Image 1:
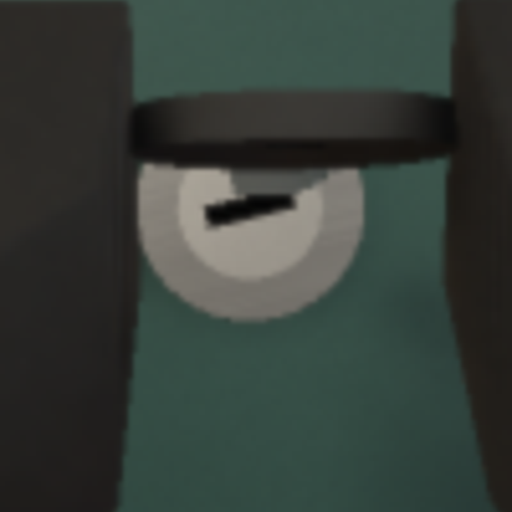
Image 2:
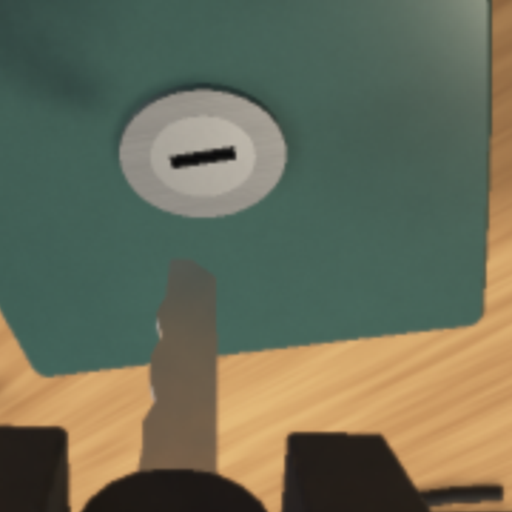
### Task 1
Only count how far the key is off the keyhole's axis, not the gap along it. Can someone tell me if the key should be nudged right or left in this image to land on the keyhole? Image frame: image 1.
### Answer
It should be nudged left.
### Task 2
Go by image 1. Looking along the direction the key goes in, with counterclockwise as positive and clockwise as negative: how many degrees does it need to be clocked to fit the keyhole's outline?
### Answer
13°
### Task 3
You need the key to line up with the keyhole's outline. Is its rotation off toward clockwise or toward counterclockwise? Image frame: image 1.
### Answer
It's off toward clockwise.
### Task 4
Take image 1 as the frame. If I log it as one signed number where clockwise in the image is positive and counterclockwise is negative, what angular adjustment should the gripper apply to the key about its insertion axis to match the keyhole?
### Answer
-13°
